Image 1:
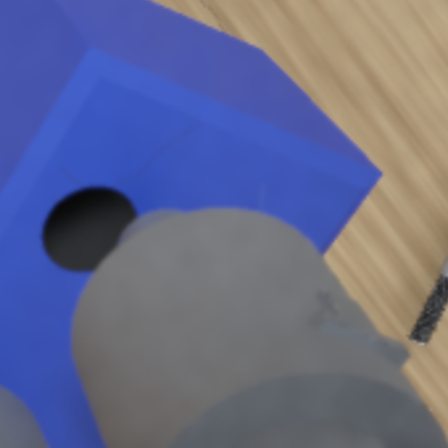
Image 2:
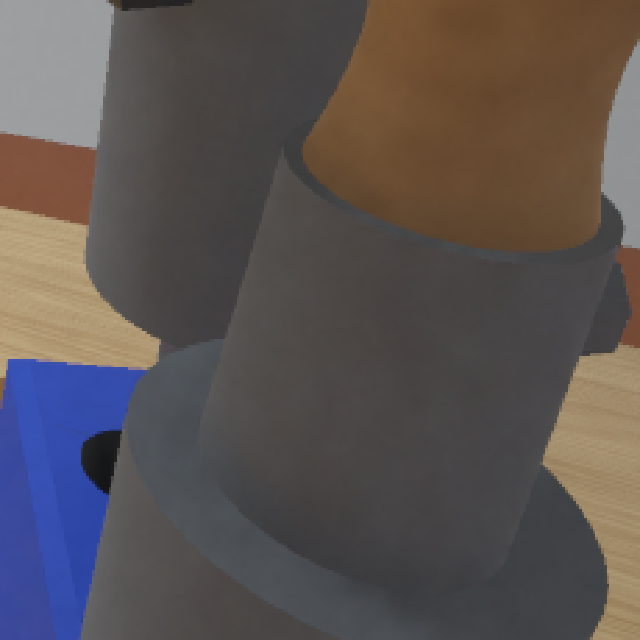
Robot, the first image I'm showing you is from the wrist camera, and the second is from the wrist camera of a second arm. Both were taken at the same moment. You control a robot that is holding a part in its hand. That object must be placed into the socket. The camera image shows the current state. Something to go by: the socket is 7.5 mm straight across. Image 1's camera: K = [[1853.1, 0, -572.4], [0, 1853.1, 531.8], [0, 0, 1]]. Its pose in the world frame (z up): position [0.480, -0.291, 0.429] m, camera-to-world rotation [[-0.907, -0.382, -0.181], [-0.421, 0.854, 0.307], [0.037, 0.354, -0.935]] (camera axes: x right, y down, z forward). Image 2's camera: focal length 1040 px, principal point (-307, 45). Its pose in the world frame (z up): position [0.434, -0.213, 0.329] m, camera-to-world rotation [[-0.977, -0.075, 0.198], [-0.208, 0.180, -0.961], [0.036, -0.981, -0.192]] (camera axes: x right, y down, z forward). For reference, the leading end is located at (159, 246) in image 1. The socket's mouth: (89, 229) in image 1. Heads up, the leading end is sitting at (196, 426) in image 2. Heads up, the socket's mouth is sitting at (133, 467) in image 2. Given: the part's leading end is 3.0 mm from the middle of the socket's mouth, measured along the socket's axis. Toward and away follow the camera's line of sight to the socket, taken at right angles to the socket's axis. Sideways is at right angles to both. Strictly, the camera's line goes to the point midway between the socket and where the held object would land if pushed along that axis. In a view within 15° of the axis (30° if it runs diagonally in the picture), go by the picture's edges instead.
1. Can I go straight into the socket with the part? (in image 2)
Not yet. Swing the part's back end 2° right, pivoting on its leading end. Move the part 3.4 mm left and 3.2 mm towards the camera. Then push it straight in.
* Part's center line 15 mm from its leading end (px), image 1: (205, 333)
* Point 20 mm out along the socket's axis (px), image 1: (157, 344)
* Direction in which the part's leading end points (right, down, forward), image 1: [0.11, -0.54, 0.83]
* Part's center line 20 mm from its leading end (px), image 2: (239, 198)
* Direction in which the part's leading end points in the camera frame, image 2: [0.06, 0.91, 0.42]
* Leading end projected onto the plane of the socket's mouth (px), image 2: (188, 456)
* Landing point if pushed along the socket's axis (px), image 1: (149, 231)

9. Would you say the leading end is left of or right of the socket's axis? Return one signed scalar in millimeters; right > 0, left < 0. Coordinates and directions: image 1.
4.7

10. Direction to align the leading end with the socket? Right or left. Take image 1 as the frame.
Left
